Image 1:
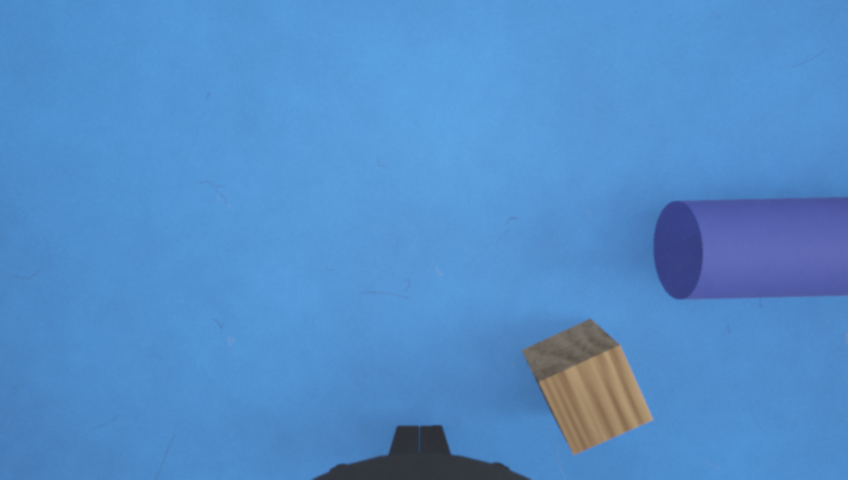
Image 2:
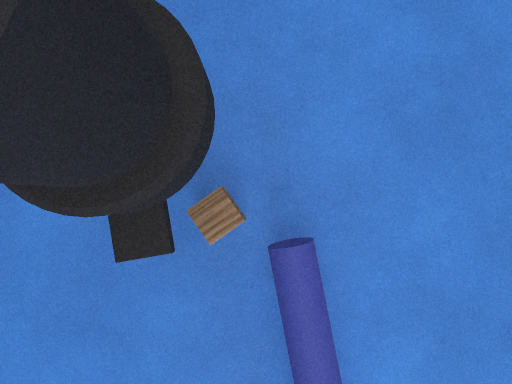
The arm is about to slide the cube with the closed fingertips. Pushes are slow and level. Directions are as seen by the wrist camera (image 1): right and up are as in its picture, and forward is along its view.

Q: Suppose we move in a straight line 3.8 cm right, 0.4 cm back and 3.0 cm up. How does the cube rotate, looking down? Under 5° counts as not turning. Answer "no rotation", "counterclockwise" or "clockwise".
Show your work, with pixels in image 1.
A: The push goes from [419, 448] to [541, 358].
In image 1, it goes mostly right.
The center of mass is at [582, 382]. Projected to the push's height, it's at [575, 372].
The push's line passes above the center of mass.
Pushing right, above the center of mass, turns it clockwise.
Answer: clockwise
